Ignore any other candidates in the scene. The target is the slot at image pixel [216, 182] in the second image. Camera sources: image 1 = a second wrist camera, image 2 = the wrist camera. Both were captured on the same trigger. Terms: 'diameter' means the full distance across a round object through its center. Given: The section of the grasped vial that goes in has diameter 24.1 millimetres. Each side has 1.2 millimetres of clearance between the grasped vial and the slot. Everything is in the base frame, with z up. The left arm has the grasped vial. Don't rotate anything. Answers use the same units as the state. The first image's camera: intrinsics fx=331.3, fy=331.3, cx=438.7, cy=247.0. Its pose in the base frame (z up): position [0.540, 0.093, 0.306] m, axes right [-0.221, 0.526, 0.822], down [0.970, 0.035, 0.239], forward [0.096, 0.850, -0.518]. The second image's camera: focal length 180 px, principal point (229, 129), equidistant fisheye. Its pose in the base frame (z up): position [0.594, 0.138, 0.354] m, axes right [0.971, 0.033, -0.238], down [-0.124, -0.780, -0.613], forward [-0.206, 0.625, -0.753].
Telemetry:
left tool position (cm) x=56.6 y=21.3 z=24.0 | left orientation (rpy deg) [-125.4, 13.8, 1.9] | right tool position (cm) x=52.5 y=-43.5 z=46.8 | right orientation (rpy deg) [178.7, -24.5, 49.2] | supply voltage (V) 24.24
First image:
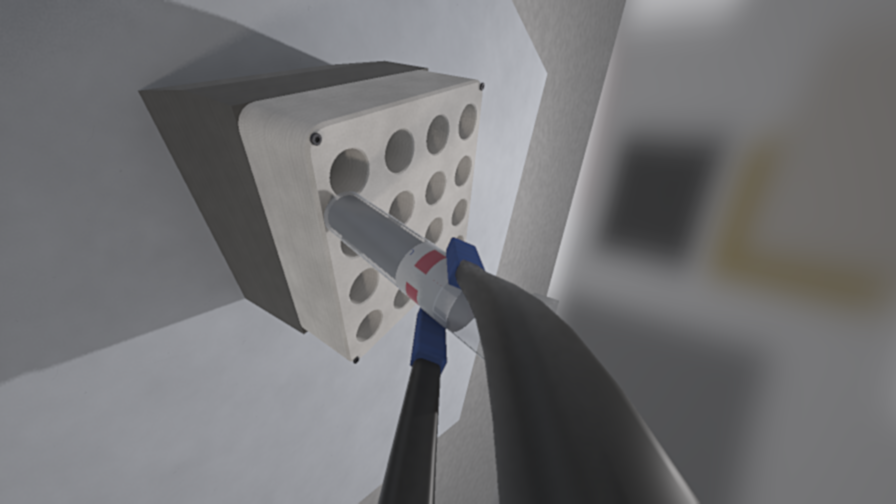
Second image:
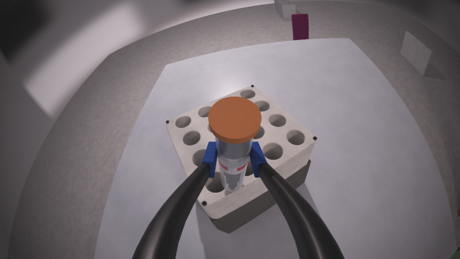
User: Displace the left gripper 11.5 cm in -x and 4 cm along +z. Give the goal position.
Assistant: x=45.1 y=21.3 z=28.0
